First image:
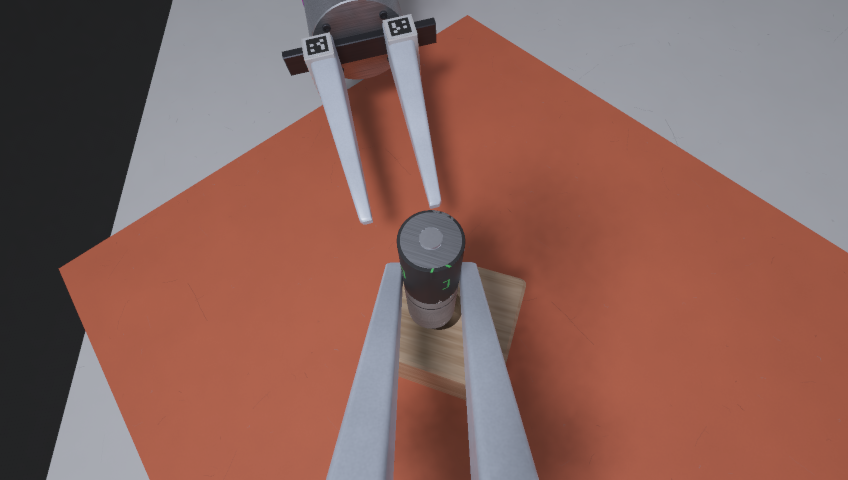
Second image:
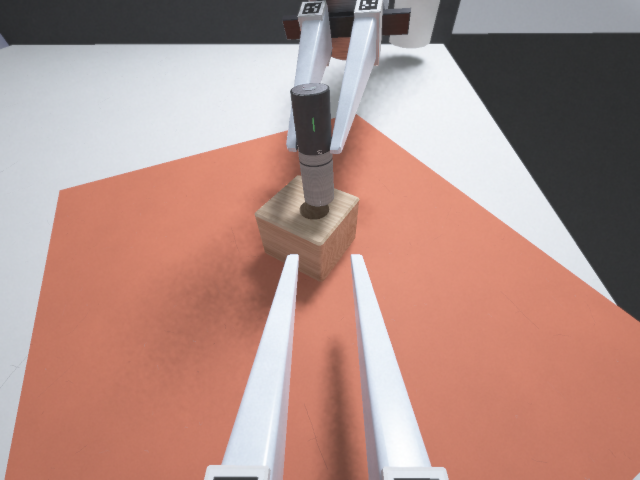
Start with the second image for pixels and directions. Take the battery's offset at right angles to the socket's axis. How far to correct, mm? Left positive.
3.9 mm
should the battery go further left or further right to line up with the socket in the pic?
further left
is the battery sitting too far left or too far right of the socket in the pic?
too far right
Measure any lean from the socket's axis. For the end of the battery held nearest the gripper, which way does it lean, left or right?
left
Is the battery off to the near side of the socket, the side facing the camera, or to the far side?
far
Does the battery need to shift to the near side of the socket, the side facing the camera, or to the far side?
near
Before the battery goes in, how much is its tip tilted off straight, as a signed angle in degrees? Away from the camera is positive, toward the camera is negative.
-4°
